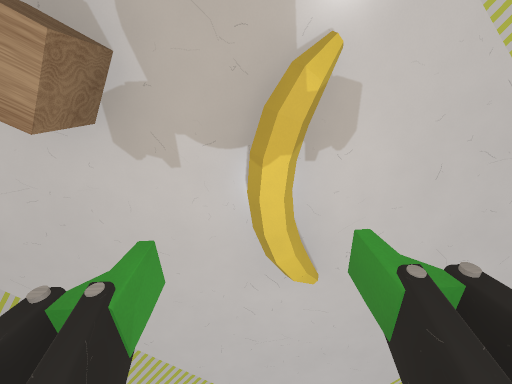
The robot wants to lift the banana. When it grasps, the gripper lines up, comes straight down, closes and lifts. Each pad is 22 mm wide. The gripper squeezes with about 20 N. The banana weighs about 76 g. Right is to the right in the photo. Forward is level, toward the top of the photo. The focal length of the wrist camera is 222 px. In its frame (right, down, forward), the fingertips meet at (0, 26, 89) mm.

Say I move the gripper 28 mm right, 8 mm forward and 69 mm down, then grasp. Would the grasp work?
Yes
